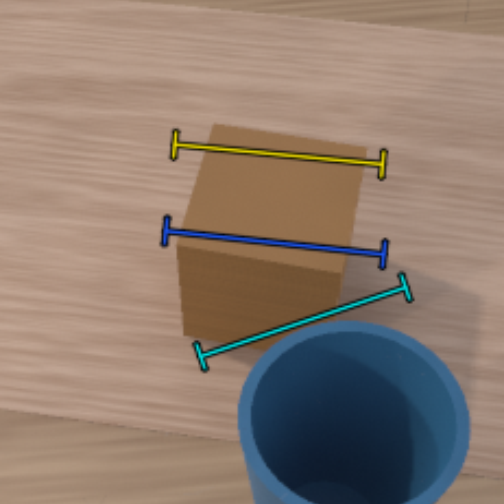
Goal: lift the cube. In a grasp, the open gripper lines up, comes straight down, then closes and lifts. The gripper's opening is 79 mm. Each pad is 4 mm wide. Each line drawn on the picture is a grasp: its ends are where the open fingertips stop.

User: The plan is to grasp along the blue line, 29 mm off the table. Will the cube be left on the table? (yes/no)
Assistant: no
